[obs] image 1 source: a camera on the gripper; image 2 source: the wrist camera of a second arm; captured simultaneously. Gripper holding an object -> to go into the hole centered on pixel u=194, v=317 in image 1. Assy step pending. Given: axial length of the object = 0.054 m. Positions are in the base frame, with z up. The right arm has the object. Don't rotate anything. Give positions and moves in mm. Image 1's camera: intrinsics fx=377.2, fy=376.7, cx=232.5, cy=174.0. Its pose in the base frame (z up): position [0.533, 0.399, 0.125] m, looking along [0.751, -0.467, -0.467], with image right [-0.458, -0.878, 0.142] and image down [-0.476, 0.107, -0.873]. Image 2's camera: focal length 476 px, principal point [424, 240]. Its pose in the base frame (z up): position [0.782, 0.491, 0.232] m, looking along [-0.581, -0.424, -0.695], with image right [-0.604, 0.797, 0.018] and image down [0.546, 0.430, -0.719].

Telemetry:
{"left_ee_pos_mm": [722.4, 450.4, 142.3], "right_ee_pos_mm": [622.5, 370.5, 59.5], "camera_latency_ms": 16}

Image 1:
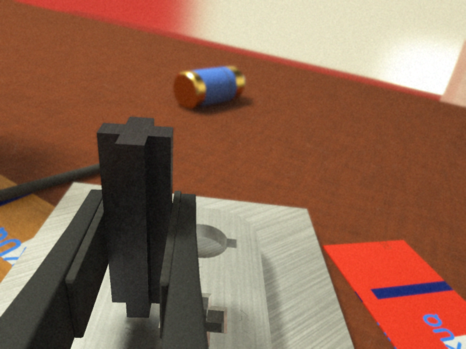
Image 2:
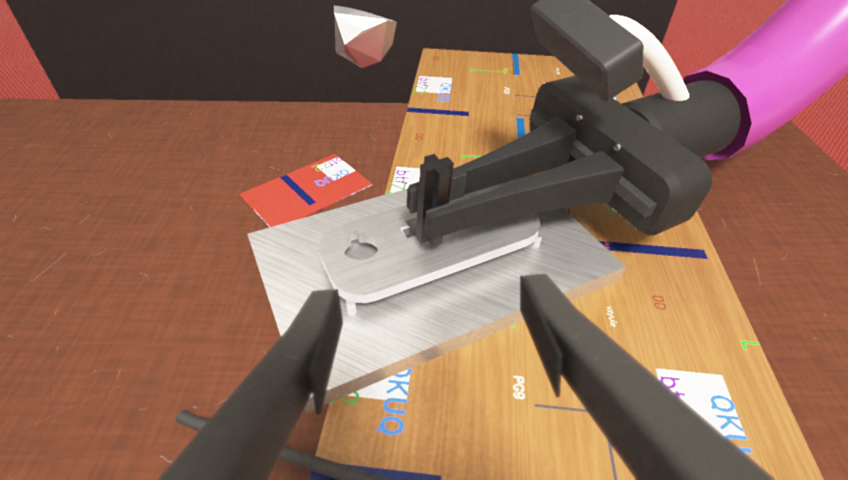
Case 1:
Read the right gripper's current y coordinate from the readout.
370.5

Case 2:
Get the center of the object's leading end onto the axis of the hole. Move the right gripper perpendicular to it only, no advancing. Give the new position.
[615.1, 355.9, 59.5]
